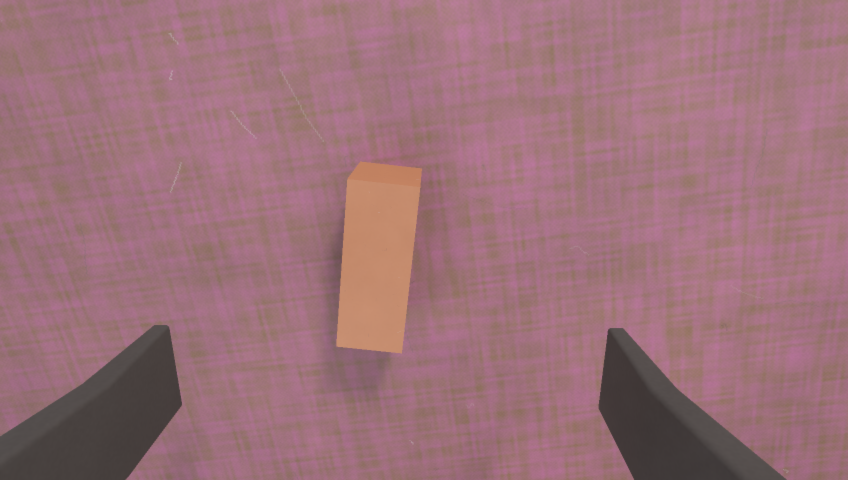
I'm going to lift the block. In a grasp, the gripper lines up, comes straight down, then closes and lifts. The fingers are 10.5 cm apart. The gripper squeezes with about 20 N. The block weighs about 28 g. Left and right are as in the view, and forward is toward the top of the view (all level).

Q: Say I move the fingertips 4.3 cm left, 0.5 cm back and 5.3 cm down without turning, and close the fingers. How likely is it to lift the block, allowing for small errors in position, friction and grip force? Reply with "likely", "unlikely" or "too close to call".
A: too close to call
